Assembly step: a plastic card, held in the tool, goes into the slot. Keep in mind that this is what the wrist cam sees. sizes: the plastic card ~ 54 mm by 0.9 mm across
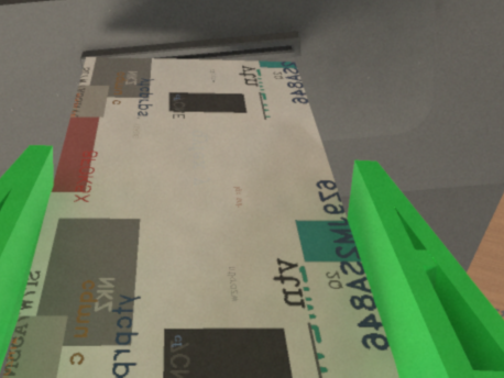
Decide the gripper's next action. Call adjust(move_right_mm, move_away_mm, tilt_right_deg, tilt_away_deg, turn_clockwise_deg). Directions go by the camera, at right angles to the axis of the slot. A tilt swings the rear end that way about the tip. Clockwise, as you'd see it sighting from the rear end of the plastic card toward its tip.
adjust(-0.4, 2.1, -3, 1, -9)
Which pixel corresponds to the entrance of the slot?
(190, 57)
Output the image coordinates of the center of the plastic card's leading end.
(191, 60)
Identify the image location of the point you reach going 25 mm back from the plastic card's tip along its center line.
(194, 117)
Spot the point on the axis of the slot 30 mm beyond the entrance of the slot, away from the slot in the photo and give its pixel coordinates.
(185, 126)
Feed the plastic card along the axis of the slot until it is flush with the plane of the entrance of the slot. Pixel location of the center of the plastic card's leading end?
(192, 50)
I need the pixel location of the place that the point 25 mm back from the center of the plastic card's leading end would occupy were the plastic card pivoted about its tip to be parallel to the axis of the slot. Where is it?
(188, 118)
